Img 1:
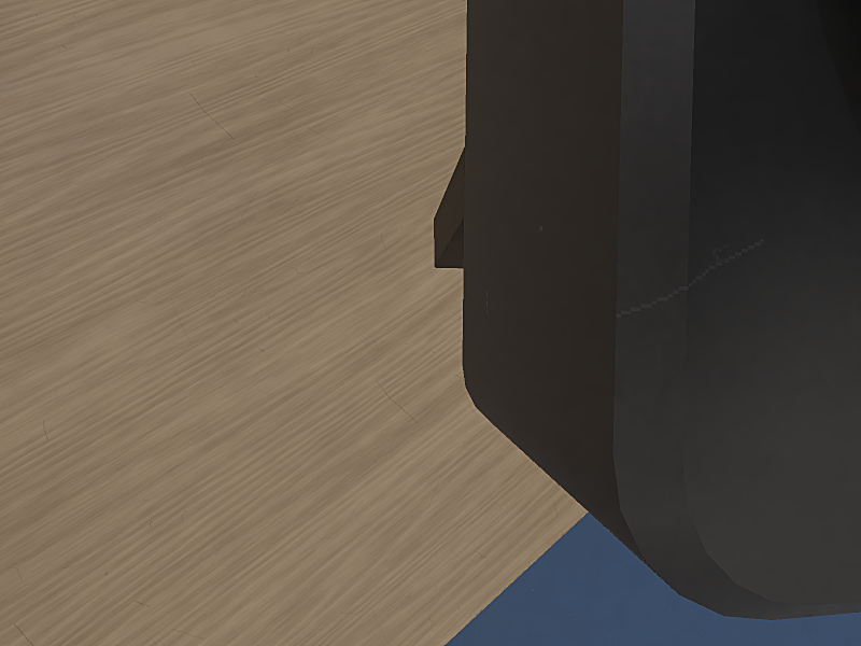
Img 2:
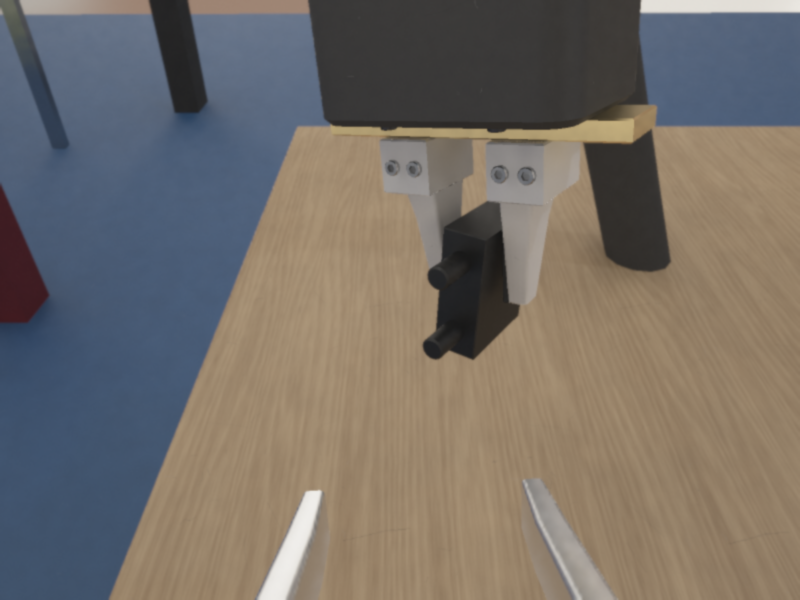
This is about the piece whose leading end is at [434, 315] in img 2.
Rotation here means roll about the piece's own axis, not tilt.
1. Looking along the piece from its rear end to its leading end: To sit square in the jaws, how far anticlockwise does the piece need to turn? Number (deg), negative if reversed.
-9
